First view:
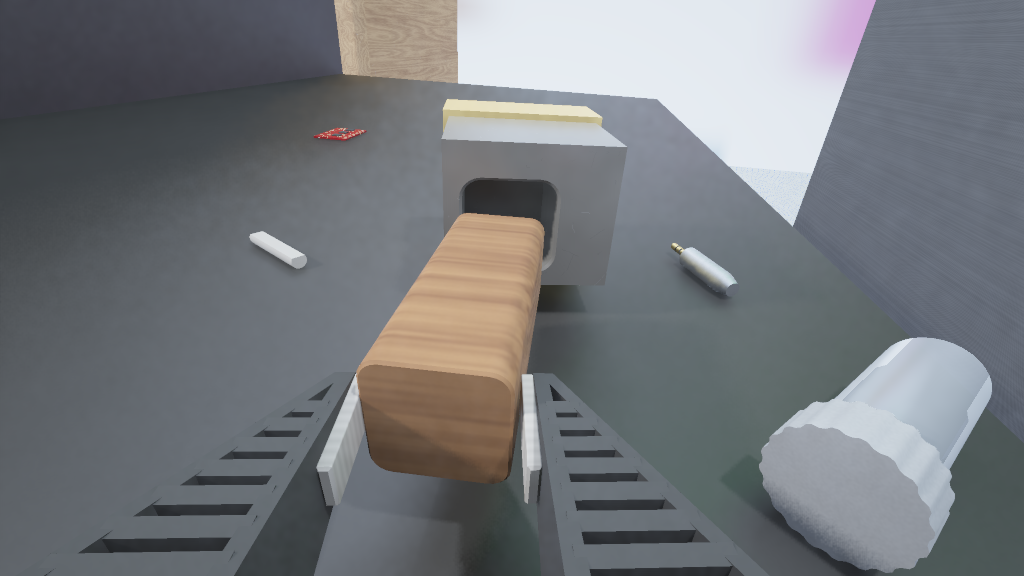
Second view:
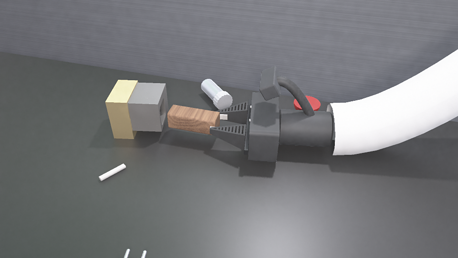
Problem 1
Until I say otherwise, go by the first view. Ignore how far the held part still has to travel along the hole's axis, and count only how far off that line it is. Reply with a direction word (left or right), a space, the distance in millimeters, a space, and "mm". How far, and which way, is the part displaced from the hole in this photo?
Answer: left 5 mm
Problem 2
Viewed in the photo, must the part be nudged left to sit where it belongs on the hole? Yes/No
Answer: No
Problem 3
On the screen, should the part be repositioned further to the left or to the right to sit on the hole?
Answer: It should be repositioned further to the right.
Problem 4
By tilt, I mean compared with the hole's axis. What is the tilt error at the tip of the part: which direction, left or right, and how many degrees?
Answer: Right, 11°
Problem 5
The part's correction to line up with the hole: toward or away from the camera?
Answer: Toward
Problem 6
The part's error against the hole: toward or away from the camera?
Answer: Away
